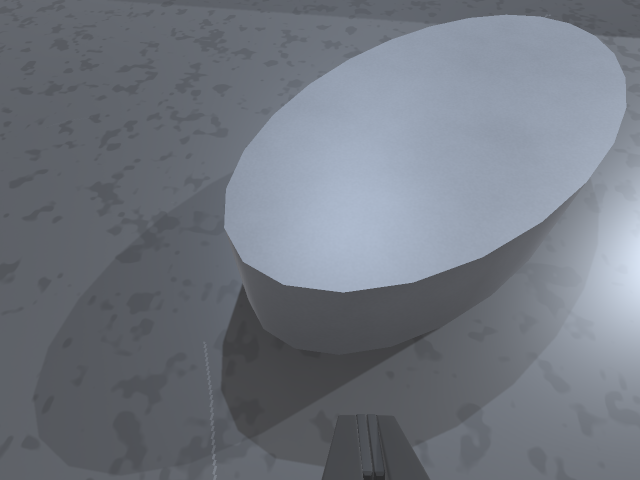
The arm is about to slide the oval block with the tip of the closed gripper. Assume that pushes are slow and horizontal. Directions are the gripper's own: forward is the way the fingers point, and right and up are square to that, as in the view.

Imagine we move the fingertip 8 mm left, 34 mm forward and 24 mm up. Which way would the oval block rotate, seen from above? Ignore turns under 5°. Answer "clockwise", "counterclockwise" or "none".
clockwise
